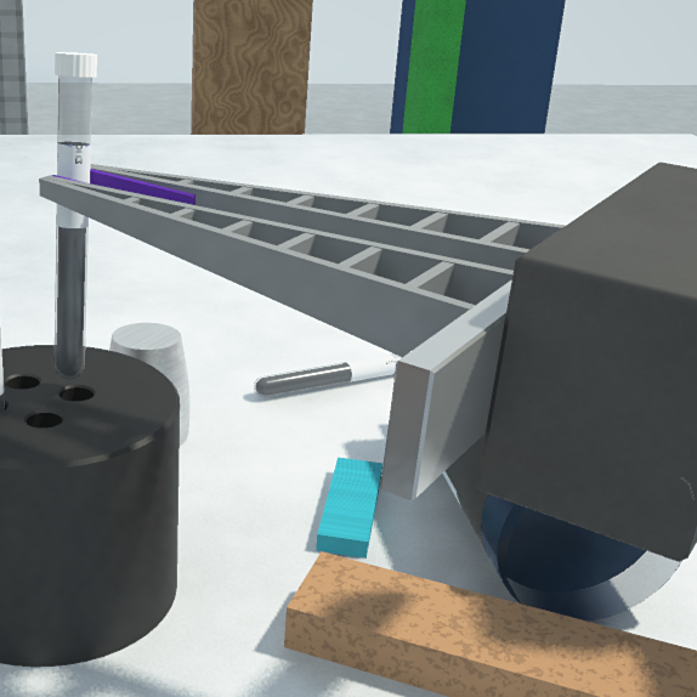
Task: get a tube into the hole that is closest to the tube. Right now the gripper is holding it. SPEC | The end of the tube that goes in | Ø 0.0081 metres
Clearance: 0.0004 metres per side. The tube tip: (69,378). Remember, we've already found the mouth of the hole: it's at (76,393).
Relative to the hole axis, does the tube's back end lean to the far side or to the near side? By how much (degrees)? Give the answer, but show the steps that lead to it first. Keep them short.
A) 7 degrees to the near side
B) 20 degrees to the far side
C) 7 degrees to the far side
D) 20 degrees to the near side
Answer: If it were straight, the tube would be seen about 65° from end-on
It's seen about 72° from end-on
Its back end leans 72 - 65 = 7° to the far side, so its tip points to the near side
So: C

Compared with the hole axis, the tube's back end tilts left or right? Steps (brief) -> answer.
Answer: Tip at (69,378)
50 mm back along its center line: (73,187)
If it were straight, that would be at (63,192)
The difference has a component of 10.2 px right
At about 4.08 px/mm, that's 10.2 / 4.08 = 2.5 mm
Its back end leans asin(2.5 / 50) = 3° that way, so its tip points left
So: Right

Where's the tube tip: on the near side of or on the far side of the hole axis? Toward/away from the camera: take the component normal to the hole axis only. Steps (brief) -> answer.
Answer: Tip at (69,378), hole at (76,393)
Gap along the axis ≈ 3.5 mm
Pushed straight in, it lands at (69,390)
Its miss has a component of 2.9 px to the far side
Scale that way ≈ 1.66 px/mm
Offset = 2.9 / 1.66 = 1.7 mm
So: Far side

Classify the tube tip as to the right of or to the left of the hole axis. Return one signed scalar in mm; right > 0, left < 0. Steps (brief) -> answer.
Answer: Tip at (69,378), hole at (76,393)
Gap along the axis ≈ 3.5 mm
Pushed straight in, it lands at (69,390)
Its miss has a component of 6.8 px left
Scale that way ≈ 3.81 px/mm
Offset = 6.8 / 3.81 = 1.8 mm
So: -1.8

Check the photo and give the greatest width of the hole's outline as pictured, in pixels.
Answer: 34 px

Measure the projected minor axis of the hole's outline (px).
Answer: 15 px

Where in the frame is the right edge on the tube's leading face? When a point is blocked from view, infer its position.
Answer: (76,378)

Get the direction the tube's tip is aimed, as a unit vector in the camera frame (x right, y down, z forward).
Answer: [-0.06, 0.95, 0.31]

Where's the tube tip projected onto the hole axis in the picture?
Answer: (76,380)

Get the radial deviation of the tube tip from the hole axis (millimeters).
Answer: 2.5 mm
